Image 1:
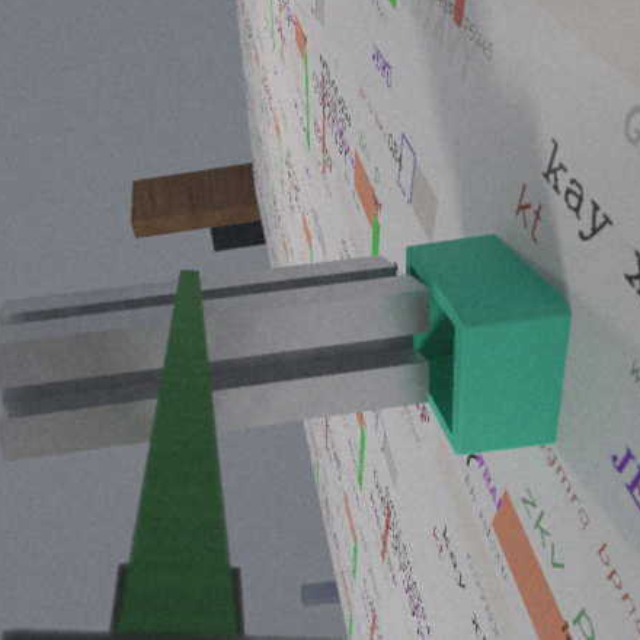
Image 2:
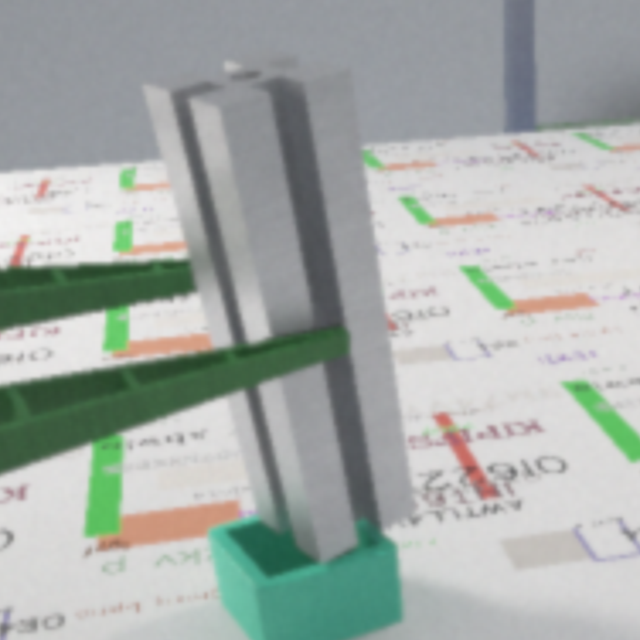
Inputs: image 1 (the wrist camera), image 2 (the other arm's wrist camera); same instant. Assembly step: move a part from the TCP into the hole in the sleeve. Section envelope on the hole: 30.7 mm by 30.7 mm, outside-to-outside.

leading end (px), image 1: (403, 324)
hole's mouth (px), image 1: (430, 345)
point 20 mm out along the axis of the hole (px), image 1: (349, 356)
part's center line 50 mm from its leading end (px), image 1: (216, 348)
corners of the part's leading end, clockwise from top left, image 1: (380, 254), (429, 288), (428, 402), (381, 352)
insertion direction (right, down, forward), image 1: [0.99, -0.14, -0.06]
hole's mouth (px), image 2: (300, 537)
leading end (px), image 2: (336, 515)
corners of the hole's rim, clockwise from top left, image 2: (224, 530), (329, 500), (379, 544), (267, 578)
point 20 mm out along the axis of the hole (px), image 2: (290, 466)
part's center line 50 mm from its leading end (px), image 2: (299, 335)
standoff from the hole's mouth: 3.4 mm
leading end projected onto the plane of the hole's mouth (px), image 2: (337, 526)
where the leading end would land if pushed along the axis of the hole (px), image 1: (416, 322)

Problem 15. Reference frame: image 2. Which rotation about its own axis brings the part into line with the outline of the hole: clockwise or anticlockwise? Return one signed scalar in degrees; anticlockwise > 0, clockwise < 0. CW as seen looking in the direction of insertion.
-9

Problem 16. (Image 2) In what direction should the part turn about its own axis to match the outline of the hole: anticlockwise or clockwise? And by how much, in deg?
clockwise, 9 degrees

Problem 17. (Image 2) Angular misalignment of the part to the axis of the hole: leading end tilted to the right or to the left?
right

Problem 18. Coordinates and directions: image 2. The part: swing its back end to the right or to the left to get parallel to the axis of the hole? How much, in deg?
right, 4 degrees

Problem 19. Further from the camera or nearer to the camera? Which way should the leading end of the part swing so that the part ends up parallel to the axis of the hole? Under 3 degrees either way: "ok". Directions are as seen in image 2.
nearer

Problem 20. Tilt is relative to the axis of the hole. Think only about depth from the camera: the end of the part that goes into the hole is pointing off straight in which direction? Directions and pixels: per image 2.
Away from the camera

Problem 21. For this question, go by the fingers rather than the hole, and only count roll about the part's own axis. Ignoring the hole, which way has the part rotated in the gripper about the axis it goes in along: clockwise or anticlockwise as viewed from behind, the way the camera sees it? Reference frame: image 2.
anticlockwise

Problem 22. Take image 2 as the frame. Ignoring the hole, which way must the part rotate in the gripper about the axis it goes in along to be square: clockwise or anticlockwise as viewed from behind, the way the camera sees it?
clockwise

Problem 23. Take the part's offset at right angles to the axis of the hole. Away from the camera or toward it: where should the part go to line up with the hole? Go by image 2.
Toward it

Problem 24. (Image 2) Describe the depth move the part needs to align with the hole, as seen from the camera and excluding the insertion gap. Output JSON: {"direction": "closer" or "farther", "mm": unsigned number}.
{"direction": "closer", "mm": 3.6}

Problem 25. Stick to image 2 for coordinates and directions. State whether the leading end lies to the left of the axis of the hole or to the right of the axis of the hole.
right

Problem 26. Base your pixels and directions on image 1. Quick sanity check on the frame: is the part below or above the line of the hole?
Above

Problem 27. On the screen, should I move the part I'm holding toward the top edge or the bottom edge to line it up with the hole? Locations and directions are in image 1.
bottom
